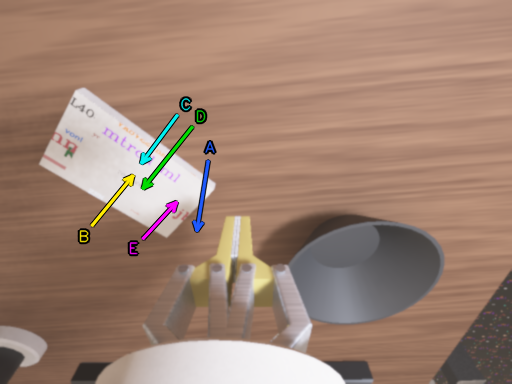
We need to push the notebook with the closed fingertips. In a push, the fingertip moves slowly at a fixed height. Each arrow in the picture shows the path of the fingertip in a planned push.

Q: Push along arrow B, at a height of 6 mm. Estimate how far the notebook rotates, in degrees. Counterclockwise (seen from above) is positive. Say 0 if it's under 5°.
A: 0
